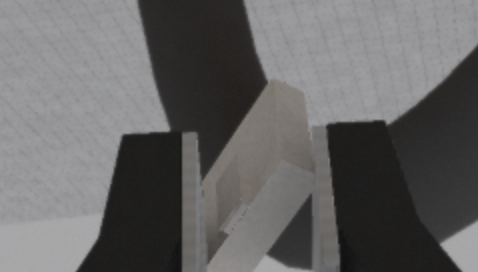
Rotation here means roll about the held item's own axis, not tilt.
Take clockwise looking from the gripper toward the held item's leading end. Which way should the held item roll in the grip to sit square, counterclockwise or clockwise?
Counterclockwise
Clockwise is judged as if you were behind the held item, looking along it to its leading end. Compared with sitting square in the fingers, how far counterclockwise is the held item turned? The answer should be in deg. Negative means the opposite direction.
-32
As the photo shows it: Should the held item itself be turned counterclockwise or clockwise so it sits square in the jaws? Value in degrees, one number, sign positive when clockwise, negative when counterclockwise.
-32
